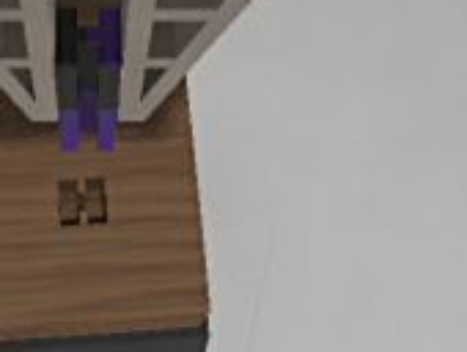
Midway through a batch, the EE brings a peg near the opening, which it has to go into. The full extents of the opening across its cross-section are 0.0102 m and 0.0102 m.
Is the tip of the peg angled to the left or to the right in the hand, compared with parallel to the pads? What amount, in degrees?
0 degrees
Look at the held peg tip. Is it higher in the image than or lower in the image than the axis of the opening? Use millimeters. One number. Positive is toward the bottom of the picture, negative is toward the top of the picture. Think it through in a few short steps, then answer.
Tip at [87, 126], opening at [82, 201]
Gap along the axis ≈ 50.1 mm
Pushed straight in, it lands at [87, 200]
Its miss has a component of 1.1 px toward the top of the picture
Scale that way ≈ 4.43 px/mm
Offset = 1.1 / 4.43 = 0.2 mm
=> -0.2
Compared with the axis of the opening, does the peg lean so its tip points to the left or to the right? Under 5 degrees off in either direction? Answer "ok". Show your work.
Tip at [87, 126]
30 mm back along its center line: [88, 56]
If it were straight, that would be at [87, 59]
The difference has a component of 0.9 px to the right
At about 7.05 px/mm, that's 0.9 / 7.05 = 0.1 mm
Its back end leans asin(0.1 / 30) = 0° that way
=> ok
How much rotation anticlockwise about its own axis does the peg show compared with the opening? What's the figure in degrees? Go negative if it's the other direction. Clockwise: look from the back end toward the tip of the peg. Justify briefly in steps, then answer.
Across its tip, its midline runs from [64, 126] to [110, 126]
Matched to the opening, that would run from [64, 128] to [110, 125]
So it's rolled about 4° clockwise
=> -4
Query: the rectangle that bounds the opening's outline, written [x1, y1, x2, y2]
[57, 177, 107, 224]
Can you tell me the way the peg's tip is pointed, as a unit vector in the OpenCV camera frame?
[0.00, 0.34, 0.94]
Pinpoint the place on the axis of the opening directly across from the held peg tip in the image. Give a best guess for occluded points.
[80, 128]
